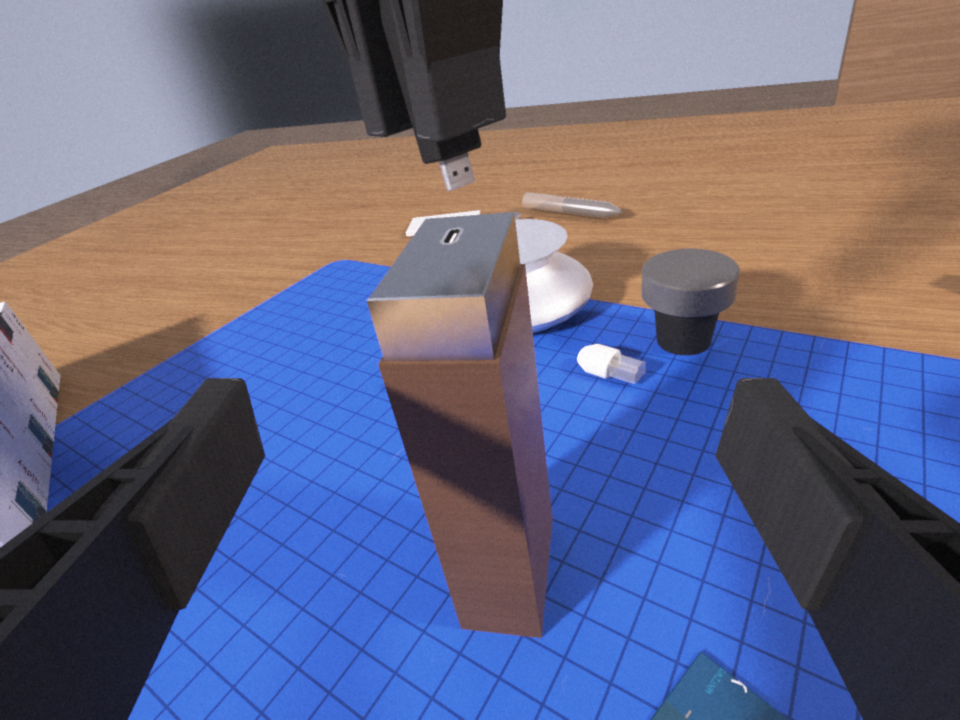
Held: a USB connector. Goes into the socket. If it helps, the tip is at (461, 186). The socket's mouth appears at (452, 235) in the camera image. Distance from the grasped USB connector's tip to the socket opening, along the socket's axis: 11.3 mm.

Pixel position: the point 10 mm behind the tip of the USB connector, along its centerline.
(449, 142)

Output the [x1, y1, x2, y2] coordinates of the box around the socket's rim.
[443, 229, 459, 243]

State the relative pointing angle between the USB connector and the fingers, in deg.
11 degrees

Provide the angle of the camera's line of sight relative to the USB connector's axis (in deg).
83 degrees

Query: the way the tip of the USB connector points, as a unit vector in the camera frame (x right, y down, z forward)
[0.25, 0.88, 0.41]

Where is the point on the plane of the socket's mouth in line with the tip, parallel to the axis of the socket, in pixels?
(468, 231)

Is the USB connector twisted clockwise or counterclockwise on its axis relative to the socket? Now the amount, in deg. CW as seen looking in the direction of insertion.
clockwise, 35 degrees

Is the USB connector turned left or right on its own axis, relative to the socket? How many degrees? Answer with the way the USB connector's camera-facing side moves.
left, 35 degrees

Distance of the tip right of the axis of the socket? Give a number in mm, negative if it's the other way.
4

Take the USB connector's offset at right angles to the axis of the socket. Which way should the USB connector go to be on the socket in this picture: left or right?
left

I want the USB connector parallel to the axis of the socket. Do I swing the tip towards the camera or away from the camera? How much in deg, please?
away, 10 degrees

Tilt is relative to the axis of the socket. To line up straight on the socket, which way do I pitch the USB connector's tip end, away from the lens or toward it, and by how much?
Away from the lens, 10°

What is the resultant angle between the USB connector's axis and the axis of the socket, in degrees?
11 degrees
